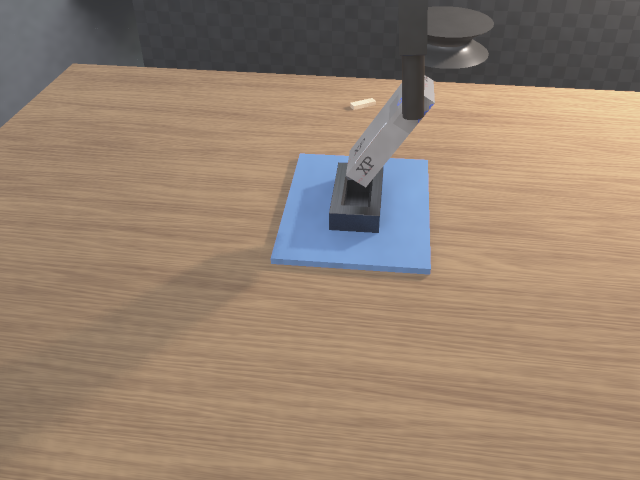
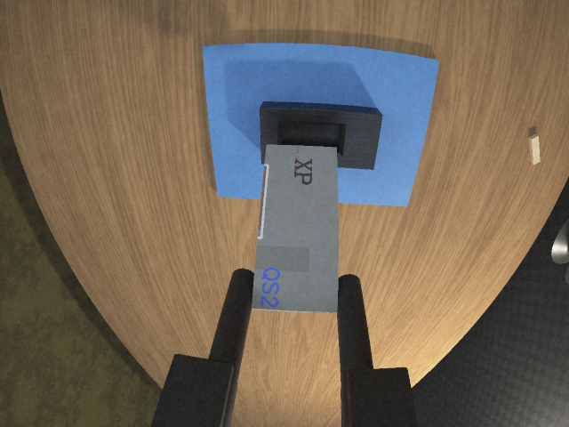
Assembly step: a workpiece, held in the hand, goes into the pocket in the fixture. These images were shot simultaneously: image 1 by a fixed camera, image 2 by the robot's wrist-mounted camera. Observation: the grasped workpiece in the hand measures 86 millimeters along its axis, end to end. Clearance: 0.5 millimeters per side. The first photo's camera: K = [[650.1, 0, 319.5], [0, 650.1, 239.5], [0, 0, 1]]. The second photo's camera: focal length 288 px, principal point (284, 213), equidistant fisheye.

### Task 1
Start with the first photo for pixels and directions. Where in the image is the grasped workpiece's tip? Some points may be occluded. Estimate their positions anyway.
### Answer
(357, 168)
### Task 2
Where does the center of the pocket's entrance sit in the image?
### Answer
(357, 191)
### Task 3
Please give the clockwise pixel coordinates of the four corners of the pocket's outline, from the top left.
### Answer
(347, 177), (370, 178), (367, 205), (343, 203)
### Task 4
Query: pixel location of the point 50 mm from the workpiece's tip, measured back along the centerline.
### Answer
(394, 122)
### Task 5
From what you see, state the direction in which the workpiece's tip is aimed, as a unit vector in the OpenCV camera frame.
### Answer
[-0.52, 0.64, 0.56]
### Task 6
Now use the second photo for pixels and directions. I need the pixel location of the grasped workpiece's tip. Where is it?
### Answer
(301, 154)
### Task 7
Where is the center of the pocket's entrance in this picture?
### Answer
(311, 139)
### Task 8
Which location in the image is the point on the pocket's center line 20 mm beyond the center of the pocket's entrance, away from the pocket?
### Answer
(311, 151)
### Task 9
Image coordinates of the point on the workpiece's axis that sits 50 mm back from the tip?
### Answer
(297, 239)
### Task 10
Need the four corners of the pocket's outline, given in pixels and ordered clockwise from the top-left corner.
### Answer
(280, 123), (342, 126), (340, 154), (280, 151)
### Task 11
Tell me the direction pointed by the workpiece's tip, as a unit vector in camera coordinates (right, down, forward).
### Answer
[0.06, -0.93, 0.36]
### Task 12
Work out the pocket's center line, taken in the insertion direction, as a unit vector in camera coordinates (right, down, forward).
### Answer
[0.07, -0.59, 0.80]
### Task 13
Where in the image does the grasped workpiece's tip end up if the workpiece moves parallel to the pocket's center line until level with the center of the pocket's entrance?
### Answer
(302, 138)
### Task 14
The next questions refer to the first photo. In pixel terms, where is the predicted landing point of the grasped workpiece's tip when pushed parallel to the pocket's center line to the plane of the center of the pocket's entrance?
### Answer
(356, 195)
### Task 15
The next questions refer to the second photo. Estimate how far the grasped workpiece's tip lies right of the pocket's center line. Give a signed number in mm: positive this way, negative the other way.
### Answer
-6.0
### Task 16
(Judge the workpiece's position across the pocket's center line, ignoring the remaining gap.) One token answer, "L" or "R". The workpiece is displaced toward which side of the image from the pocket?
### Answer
L
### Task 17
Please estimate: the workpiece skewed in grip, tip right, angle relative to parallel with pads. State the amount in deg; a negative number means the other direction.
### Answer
0
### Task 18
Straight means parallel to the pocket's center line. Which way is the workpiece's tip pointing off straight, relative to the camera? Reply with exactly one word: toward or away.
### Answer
toward
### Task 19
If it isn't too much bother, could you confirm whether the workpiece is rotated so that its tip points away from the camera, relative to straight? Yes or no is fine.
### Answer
No
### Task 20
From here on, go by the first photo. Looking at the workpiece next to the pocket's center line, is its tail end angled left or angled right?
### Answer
right
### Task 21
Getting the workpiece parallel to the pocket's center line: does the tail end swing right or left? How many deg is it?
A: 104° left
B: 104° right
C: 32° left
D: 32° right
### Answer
C
